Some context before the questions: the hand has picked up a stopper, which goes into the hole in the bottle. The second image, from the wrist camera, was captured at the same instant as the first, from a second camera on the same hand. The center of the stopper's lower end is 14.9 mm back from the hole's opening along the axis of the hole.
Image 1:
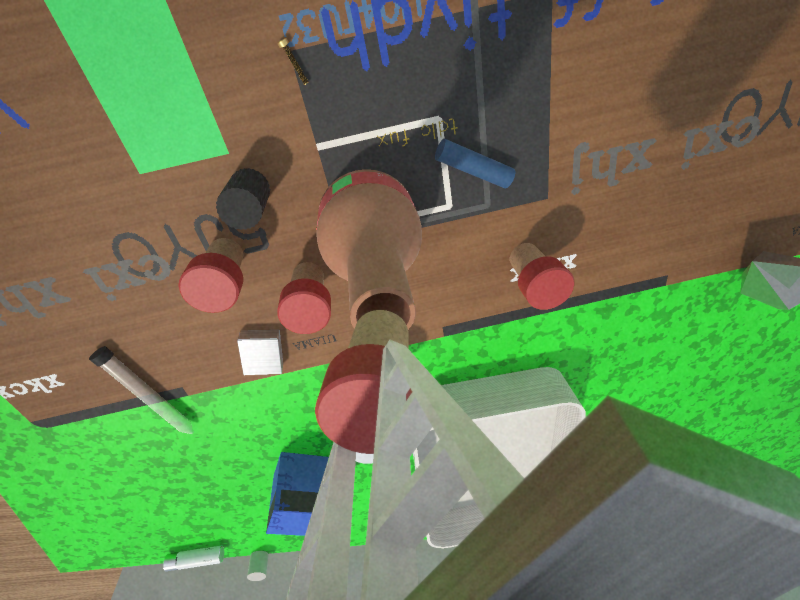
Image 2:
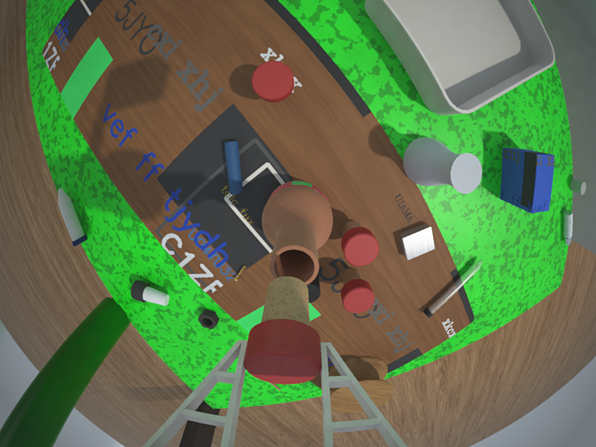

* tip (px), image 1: (381, 333)
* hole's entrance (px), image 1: (383, 315)
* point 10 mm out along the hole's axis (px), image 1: (386, 332)
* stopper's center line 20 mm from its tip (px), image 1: (375, 370)
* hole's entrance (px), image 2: (294, 267)
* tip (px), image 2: (287, 290)
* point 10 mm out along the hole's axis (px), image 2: (293, 278)
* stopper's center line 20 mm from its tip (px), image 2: (285, 327)
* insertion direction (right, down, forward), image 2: [0.01, -0.34, 0.94]
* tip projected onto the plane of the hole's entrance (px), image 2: (289, 273)
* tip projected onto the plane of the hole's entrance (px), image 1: (377, 308)
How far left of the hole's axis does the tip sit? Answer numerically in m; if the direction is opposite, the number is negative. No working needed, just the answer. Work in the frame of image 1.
0.0017
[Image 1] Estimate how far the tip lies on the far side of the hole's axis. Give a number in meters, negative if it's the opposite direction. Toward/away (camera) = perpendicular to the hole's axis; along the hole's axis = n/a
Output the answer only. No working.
-0.0038
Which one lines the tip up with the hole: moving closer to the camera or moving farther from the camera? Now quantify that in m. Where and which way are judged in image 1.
0.0038 m farther
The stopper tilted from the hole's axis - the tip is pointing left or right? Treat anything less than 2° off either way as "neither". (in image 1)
right
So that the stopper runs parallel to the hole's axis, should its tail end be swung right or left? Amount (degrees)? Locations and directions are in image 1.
10° right
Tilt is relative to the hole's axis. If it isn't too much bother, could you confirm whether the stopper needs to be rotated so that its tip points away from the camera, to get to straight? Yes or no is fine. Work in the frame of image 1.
No
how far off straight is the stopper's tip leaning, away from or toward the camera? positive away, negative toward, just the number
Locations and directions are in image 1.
+7°
